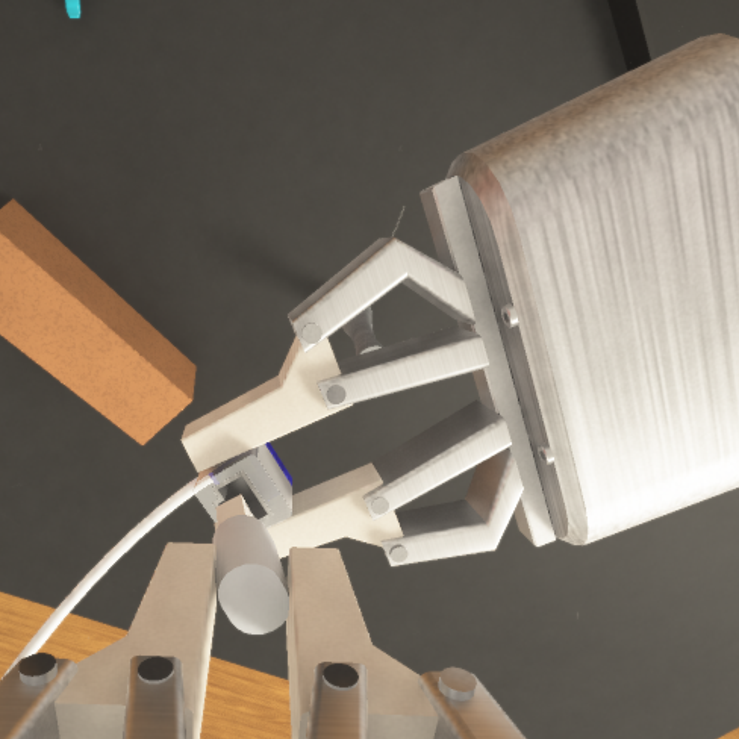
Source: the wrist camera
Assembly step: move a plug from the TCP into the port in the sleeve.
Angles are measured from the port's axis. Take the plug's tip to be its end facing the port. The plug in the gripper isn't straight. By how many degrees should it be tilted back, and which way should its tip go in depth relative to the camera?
6°, tip toward the camera
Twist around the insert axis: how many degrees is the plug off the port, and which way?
5°, clockwise
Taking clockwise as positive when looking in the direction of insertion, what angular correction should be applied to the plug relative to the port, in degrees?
-5°
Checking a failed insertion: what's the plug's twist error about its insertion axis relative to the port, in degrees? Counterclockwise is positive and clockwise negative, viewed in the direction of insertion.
-5°
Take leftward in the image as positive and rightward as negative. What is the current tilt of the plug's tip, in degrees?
7°
